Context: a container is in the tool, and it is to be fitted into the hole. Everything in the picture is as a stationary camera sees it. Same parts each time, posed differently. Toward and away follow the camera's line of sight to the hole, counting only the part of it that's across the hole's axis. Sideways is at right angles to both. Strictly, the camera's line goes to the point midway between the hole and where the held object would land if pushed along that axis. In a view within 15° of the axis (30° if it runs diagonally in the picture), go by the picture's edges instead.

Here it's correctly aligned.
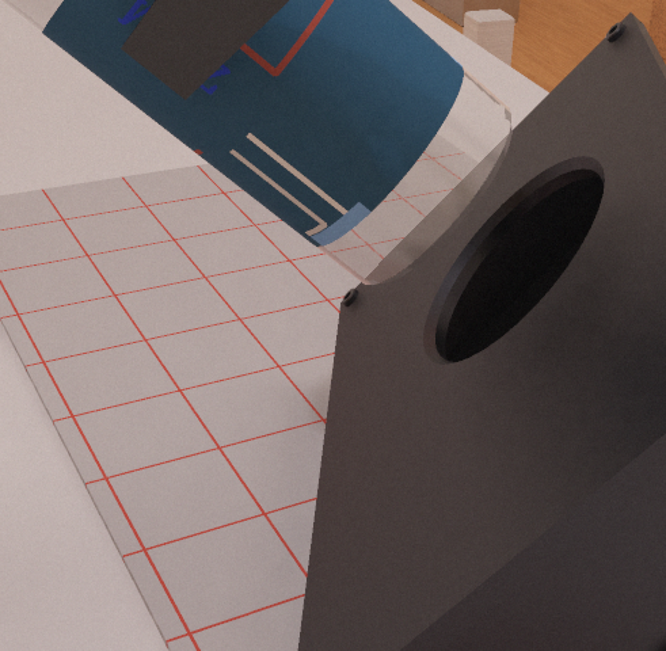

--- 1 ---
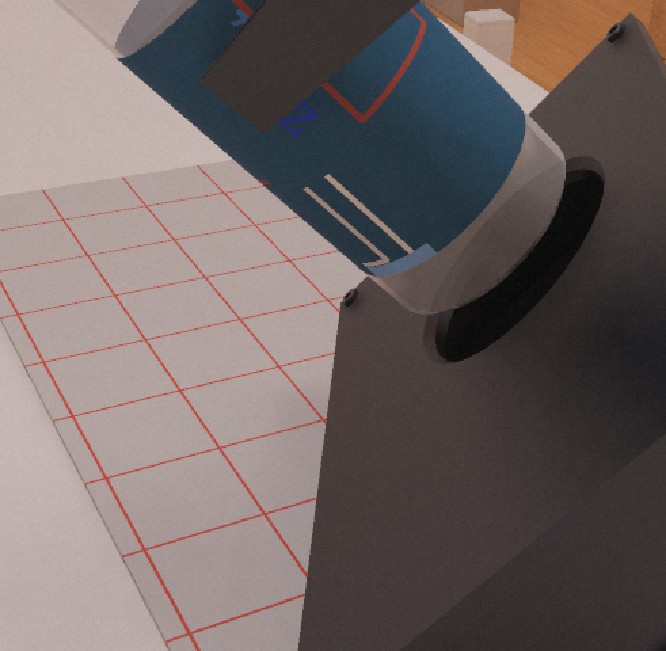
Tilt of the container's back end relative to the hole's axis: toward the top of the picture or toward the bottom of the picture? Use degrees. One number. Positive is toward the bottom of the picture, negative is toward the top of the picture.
-3
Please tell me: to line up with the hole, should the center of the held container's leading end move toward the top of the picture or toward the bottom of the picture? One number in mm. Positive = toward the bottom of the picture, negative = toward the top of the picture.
1
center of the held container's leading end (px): (483, 229)
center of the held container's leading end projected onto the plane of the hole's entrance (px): (509, 251)
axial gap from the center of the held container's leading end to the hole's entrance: 8 mm

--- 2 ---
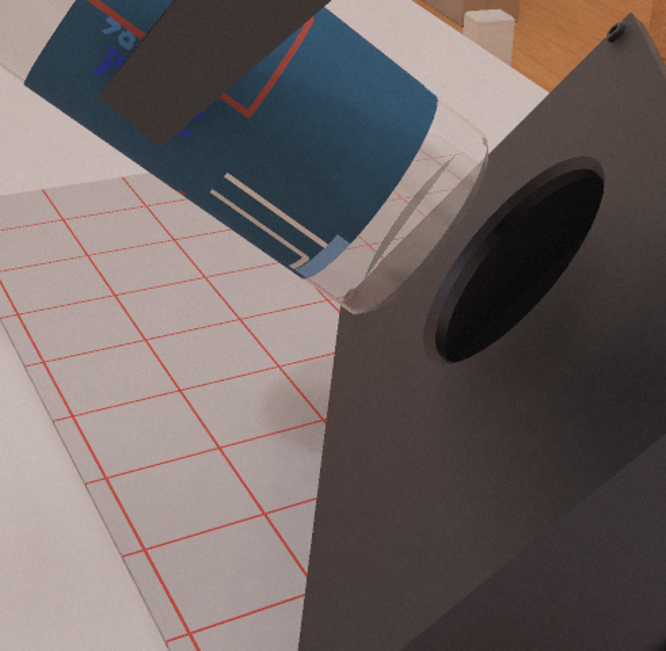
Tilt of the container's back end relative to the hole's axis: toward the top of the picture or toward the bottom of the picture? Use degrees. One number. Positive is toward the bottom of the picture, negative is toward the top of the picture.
3
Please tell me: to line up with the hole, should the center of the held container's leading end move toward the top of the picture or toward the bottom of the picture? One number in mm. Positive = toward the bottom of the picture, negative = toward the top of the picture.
-7
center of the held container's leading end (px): (421, 226)
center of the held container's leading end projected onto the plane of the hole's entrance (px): (485, 278)
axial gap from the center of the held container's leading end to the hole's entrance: 19 mm

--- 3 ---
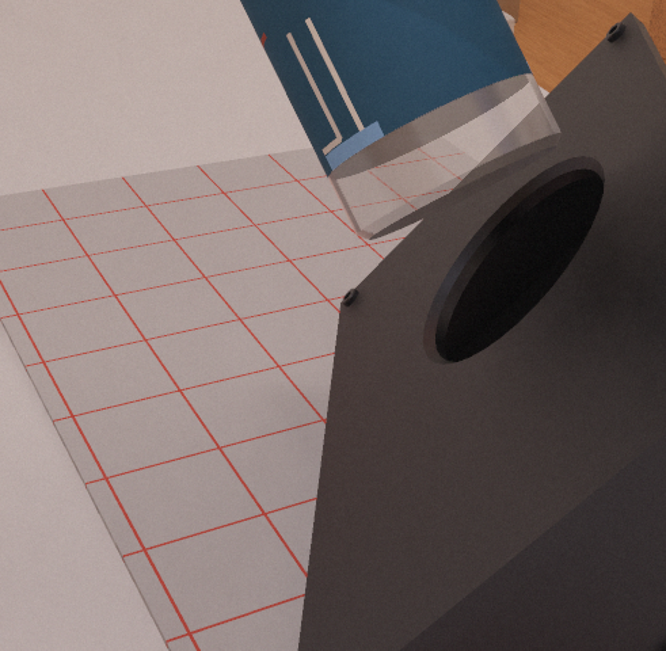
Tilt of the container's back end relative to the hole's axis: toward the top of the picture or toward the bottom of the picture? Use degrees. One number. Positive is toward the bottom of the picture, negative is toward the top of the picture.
-24
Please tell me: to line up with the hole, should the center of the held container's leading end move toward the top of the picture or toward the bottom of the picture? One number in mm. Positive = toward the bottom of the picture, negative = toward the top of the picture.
4
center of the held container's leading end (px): (462, 193)
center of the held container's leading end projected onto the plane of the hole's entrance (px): (524, 245)
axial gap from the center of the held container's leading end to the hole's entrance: 18 mm
